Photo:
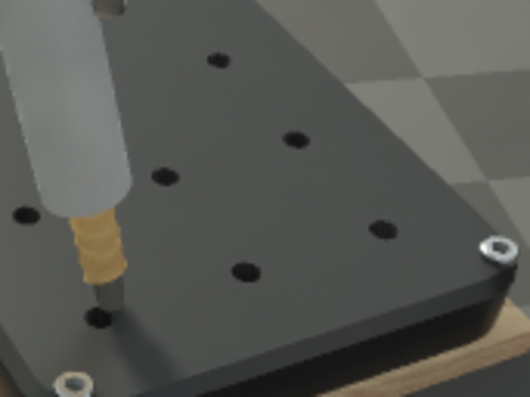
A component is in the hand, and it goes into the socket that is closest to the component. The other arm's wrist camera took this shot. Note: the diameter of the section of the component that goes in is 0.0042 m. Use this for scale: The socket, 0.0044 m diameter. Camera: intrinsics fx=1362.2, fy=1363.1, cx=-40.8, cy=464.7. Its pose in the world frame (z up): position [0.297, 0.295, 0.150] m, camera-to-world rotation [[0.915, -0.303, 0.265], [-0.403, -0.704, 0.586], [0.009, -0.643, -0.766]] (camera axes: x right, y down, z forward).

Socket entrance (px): [99, 317]
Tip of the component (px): [112, 301]
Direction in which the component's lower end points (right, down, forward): [0.25, 0.65, 0.72]
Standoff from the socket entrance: 1.2 mm
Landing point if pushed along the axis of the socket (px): [111, 307]

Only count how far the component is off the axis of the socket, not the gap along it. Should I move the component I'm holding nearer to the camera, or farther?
I should move it nearer.

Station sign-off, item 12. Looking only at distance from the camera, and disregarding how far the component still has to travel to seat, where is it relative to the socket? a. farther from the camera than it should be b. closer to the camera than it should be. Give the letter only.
a

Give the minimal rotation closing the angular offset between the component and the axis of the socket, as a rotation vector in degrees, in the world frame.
[8, 13, 0]

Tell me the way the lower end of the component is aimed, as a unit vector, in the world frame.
[0.23, -0.14, -0.96]

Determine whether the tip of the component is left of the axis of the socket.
No

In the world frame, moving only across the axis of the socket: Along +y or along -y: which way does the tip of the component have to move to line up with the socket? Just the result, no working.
-y

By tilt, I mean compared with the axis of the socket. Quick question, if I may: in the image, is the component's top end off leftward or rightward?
It is off 15° leftward.

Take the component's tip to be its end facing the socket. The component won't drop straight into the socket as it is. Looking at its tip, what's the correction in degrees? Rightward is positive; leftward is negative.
-15°
